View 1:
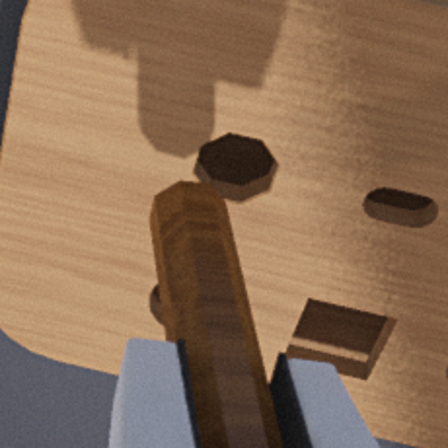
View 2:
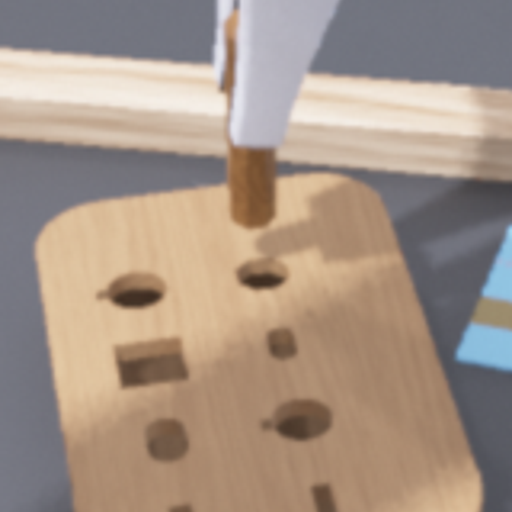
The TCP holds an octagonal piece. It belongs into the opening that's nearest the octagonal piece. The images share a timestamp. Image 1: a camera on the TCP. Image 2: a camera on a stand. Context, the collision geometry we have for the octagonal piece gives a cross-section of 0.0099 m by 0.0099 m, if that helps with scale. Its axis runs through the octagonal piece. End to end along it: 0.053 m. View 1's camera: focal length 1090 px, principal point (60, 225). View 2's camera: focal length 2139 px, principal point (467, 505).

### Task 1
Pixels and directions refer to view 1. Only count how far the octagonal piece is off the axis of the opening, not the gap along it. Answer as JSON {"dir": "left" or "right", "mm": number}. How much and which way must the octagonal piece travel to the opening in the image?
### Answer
{"dir": "right", "mm": 6.1}

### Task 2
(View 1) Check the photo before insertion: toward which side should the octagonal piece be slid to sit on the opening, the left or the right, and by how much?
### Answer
The right, 6.1 mm

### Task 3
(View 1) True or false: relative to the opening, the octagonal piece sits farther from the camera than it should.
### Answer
False

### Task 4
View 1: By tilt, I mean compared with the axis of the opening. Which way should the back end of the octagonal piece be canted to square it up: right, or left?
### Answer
It should be canted left.

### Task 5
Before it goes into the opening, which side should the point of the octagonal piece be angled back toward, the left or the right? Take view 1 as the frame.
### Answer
It should be angled back toward the right.

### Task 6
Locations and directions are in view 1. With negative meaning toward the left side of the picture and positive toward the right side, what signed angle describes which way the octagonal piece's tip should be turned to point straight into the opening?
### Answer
+11°
